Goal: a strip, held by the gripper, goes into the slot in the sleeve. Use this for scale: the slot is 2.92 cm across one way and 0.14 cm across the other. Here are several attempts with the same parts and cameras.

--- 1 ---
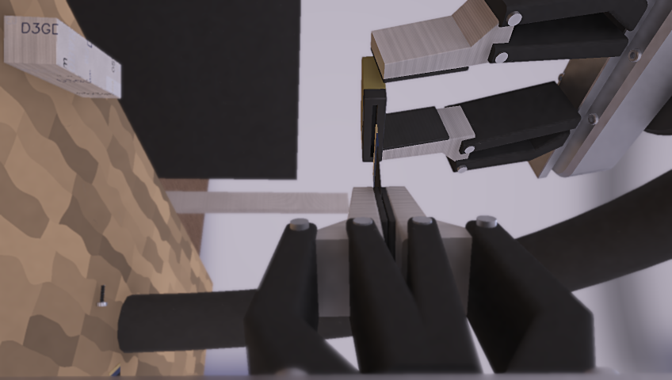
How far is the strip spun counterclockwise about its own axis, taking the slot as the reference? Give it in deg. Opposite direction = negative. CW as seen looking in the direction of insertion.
0
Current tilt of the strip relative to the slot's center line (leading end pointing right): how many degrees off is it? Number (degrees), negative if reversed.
0
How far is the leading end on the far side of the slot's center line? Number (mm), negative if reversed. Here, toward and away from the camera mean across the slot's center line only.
0.0
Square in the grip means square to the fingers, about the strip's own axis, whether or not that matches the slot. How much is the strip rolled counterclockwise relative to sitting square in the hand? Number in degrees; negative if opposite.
0
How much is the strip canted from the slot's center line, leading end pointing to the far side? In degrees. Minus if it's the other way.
0
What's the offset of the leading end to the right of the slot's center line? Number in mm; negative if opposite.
0.0
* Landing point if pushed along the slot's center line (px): [373, 133]

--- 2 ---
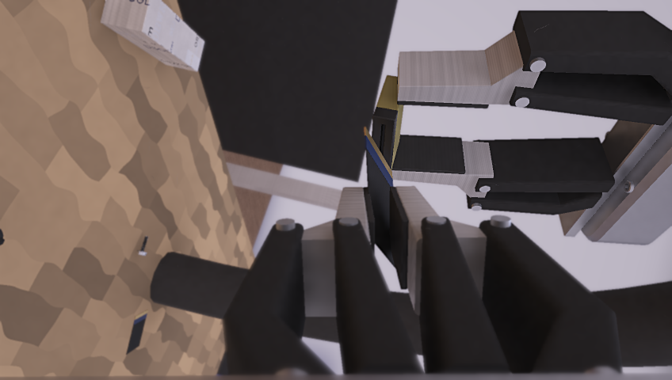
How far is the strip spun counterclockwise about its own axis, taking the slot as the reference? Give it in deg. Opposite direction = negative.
23
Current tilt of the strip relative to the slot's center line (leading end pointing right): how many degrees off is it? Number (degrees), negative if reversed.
-16
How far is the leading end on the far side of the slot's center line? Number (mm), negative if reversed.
-4.7
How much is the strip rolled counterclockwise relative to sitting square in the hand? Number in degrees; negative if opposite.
23
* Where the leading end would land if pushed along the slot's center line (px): [381, 143]

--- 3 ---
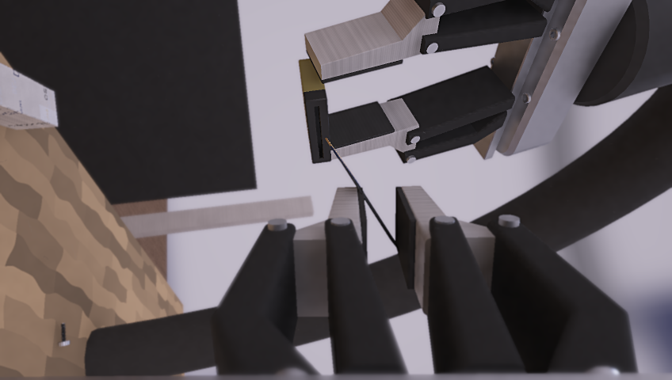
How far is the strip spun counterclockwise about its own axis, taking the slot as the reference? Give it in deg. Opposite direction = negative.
21
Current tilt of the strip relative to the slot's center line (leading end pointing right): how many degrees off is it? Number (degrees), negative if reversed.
-17
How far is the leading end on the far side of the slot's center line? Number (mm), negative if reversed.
0.0
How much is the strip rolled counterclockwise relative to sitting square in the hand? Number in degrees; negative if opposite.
21
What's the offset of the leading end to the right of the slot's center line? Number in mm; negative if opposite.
6.1
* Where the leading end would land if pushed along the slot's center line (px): [334, 131]

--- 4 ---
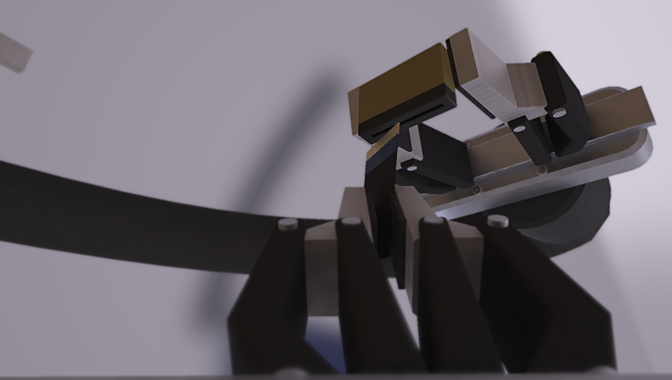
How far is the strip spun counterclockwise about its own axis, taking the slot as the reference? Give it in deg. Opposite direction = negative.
30
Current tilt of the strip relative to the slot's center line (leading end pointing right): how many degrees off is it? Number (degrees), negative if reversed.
5
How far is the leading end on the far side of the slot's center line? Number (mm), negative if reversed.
4.7
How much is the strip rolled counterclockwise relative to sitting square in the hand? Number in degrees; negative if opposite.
-19
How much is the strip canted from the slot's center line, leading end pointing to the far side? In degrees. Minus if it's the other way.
-10
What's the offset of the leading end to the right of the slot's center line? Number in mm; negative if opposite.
-8.3
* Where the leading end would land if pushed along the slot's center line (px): [381, 131]

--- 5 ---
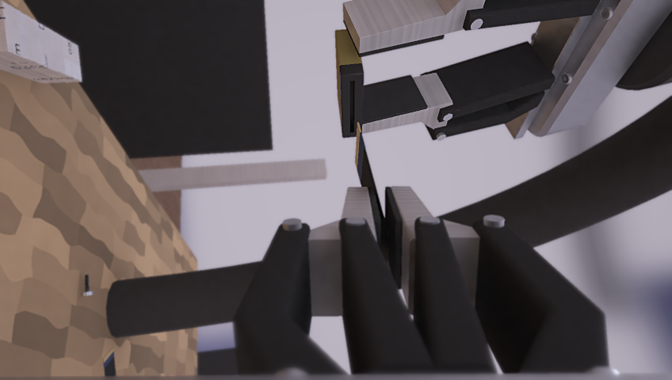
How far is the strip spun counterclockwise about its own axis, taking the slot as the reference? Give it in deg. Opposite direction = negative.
0
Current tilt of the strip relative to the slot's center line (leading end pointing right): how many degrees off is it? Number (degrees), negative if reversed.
-6
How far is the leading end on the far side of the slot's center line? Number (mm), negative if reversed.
0.3
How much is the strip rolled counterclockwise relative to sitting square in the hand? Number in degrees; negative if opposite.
-1
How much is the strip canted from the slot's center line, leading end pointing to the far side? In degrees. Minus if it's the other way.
-7
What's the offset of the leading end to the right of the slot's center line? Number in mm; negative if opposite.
-0.2
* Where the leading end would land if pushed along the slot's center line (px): [351, 109]

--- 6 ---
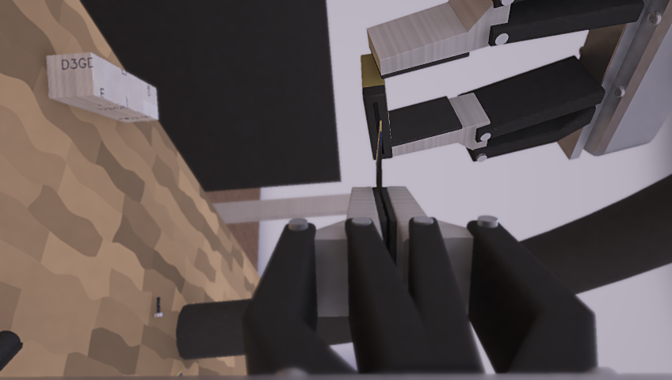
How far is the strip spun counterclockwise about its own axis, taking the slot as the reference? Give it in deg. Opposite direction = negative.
-8
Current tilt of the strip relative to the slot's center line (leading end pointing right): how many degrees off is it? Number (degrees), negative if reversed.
3
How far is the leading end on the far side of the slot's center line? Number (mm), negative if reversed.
-3.6
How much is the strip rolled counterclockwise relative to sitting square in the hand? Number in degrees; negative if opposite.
0
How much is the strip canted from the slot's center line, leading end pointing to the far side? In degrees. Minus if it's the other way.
-10
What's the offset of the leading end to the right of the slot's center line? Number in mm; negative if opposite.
-0.5
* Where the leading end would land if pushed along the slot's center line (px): [377, 124]

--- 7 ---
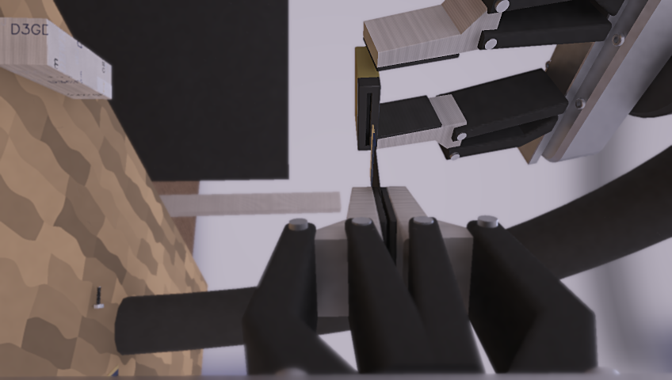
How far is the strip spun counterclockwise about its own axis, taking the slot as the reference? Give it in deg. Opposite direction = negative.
0
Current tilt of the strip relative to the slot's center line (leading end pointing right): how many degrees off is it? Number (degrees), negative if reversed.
0
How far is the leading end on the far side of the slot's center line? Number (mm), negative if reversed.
0.0
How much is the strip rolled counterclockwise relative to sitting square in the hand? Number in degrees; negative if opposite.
0
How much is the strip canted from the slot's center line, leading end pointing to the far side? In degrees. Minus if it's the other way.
0
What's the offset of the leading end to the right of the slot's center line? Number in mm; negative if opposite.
0.0
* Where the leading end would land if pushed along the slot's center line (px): [368, 121]
